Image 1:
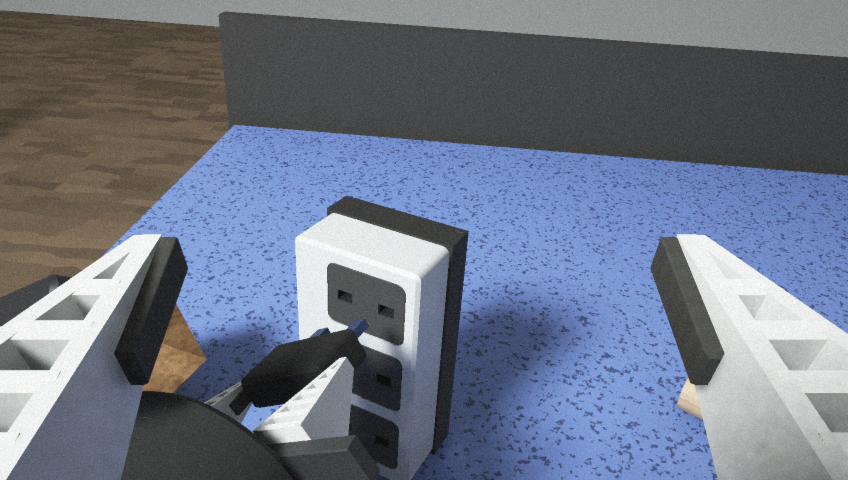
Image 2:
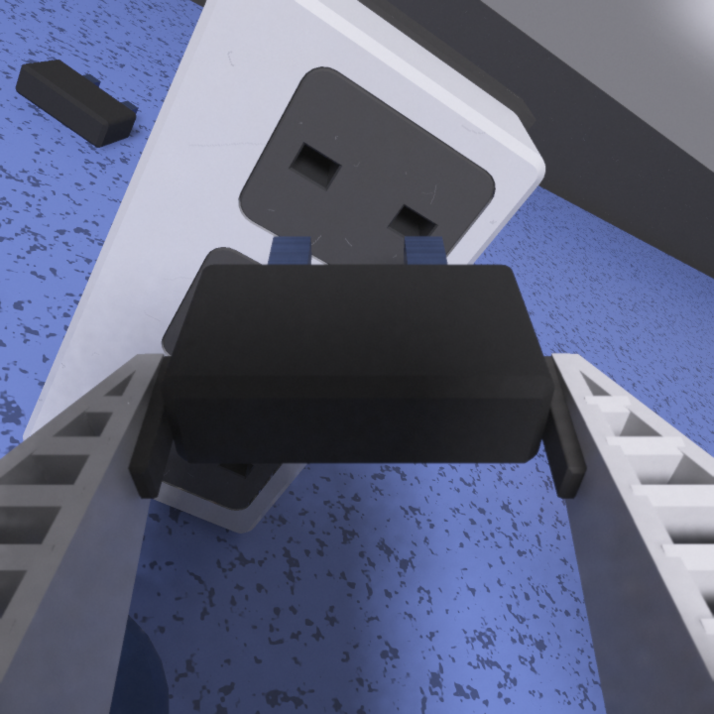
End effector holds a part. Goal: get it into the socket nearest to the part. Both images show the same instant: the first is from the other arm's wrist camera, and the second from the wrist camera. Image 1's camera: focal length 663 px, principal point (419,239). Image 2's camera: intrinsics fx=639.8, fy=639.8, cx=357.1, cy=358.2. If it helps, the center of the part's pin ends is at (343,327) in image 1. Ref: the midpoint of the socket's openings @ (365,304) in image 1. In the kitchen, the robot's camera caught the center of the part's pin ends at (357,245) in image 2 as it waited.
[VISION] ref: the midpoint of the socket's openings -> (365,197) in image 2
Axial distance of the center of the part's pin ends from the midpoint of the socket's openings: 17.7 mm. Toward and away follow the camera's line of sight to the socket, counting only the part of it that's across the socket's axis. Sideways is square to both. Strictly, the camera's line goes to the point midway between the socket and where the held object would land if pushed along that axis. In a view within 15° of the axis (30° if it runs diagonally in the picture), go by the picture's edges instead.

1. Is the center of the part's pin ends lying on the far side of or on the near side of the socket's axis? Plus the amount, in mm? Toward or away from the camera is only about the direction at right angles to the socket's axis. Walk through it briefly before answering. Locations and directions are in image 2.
Image 2: tip at (357,245), socket at (365,197)
Image 1: tip at (343,327), socket at (365,304)
Let g be the gap along the axis, d the offset away from image 2's camera, and s the offset to the right in image 2
s ≈ -0.8 mm
In image 2 it looks 8.0 mm out along the axis: 0.38 g + 0.93 d + 0.01 s = 8.0
In image 1 it looks 13.6 mm out along the axis: 0.72 g + 0.29 d - 0.64 s = 13.6
Solving: g = 17.6 mm, d = 1.4 mm
So: far side, 1.4 mm
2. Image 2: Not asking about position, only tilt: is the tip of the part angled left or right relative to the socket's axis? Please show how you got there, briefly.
Tip at (357,245)
30 mm back along its center line: (357,354)
If it were straight, that would be at (350,347)
The difference has a component of 7.7 px right
At about 7.51 px/mm, that's 7.7 / 7.51 = 1.0 mm
Its back end leans asin(1.0 / 30) = 2° that way, so its tip points left
So: left
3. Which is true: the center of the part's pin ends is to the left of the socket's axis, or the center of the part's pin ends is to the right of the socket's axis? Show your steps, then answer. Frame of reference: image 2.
Tip at (357,245), socket at (365,197)
Gap along the axis ≈ 17.7 mm
Pushed straight in, it lands at (360,204)
Its miss has a component of 4.2 px left
Scale that way ≈ 5.21 px/mm
Offset = 4.2 / 5.21 = 0.8 mm
So: left
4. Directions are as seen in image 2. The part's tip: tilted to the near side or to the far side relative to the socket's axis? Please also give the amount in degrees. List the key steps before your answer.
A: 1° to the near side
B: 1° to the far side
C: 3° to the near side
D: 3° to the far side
If it were straight, the part would be seen about 26° from end-on
It's seen about 29° from end-on
Its back end leans 29 - 26 = 3° to the far side, so its tip points to the near side
So: C
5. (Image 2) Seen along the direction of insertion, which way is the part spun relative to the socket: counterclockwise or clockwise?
It's spun counterclockwise.
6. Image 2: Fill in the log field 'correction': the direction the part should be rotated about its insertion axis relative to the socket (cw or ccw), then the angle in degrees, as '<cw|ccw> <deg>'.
cw 32
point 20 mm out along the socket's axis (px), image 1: (340,327)
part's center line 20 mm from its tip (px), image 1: (318,353)
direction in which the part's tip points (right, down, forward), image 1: [0.43, -0.44, 0.79]
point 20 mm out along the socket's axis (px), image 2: (362,244)
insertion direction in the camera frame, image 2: [0.03, -0.59, 0.80]
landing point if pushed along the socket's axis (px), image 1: (364,307)
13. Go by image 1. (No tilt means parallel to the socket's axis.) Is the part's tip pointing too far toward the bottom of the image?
No
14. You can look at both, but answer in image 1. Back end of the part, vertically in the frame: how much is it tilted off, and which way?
3°, down
